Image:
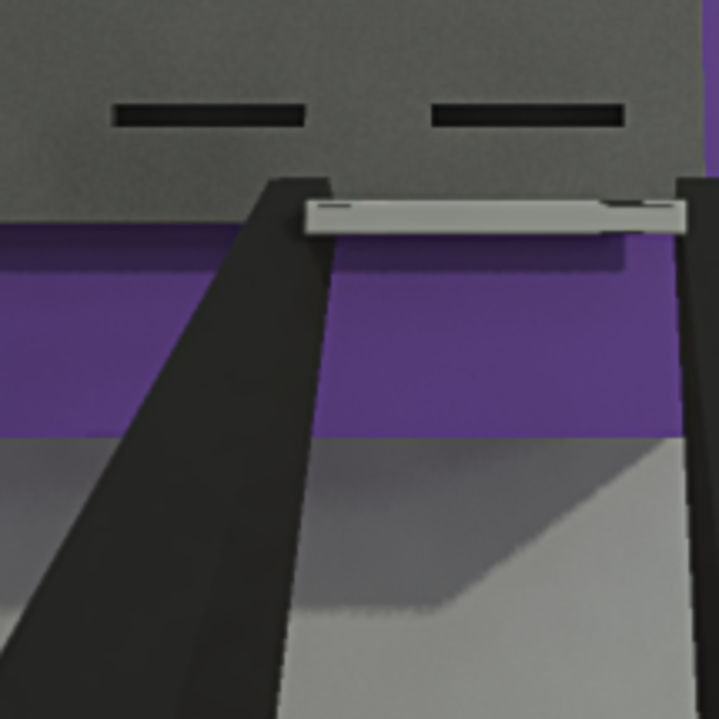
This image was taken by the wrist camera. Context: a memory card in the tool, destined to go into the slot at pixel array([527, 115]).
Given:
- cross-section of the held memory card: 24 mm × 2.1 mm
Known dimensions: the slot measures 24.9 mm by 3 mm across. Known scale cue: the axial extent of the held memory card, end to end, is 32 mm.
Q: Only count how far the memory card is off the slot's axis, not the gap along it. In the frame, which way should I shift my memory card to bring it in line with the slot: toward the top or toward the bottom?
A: top
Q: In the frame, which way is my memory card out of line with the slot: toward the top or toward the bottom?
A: bottom
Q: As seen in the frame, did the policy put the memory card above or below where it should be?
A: Below
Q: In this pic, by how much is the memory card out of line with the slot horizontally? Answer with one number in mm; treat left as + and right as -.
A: -1 mm
